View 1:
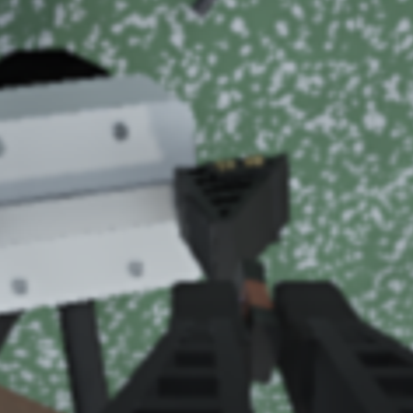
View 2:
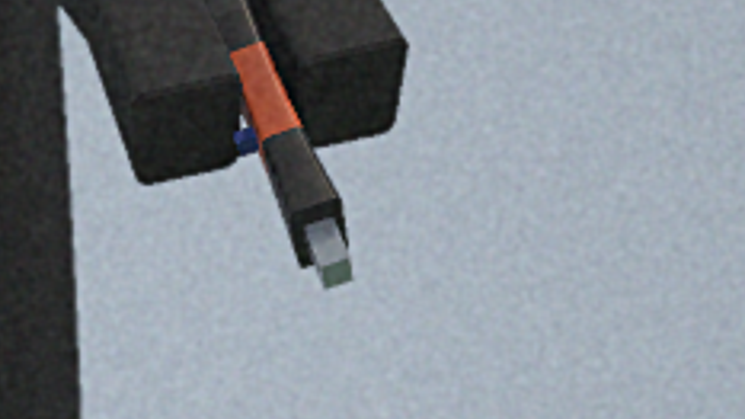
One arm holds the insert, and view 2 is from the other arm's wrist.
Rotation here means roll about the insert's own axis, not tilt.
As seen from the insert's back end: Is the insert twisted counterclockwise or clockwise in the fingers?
Clockwise
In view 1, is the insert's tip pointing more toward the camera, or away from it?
Away
